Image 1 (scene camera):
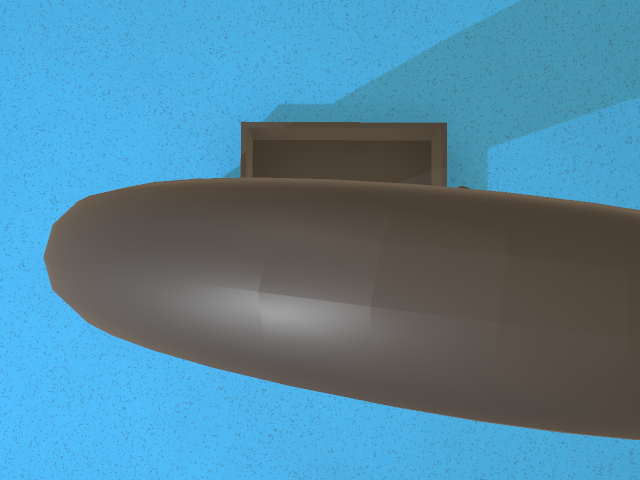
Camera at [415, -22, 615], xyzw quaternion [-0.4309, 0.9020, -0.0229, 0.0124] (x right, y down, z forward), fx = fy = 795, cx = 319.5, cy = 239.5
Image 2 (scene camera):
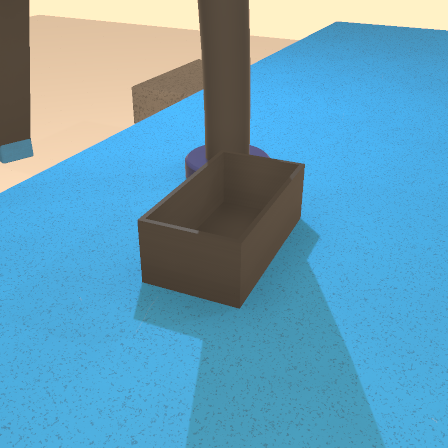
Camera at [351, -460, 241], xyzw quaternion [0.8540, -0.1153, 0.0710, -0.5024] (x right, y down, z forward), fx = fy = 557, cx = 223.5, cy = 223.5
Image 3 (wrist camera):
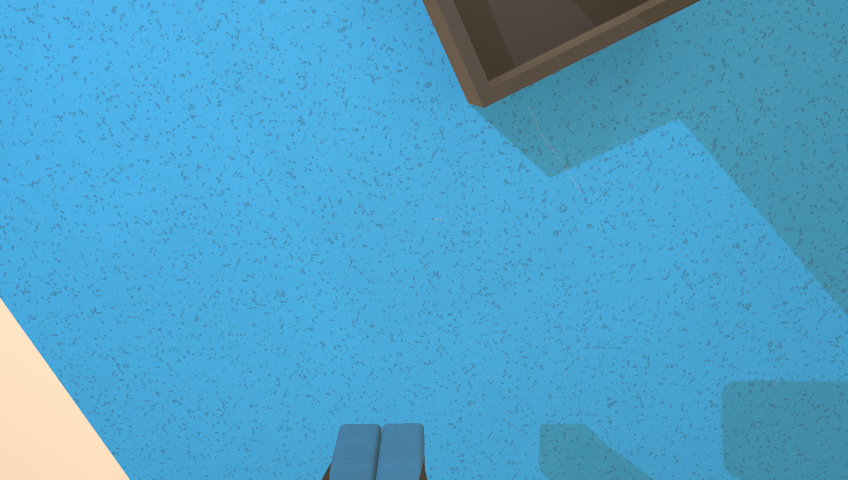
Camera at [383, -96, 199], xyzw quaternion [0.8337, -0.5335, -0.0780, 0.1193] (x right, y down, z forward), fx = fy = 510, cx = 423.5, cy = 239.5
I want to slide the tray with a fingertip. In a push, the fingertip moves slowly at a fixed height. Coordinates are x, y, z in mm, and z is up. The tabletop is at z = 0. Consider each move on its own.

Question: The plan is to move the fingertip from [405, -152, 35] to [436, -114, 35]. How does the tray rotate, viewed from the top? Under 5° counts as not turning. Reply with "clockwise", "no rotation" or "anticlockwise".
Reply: no rotation

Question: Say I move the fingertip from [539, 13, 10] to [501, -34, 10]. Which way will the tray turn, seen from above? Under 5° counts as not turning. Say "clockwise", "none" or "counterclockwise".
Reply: none

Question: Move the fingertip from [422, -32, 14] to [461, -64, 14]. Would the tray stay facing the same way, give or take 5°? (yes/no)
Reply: no

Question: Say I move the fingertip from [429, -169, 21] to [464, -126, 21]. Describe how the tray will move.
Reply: It slides, and turns counterclockwise by about 15° (seen from above).

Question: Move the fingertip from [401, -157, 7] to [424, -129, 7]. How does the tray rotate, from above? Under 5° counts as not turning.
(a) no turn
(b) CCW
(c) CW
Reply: a

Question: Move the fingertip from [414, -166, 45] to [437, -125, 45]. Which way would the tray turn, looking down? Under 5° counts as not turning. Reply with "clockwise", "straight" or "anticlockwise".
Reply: straight

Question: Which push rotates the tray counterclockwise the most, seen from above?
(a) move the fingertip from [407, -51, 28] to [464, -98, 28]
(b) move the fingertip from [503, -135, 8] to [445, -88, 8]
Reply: (a)
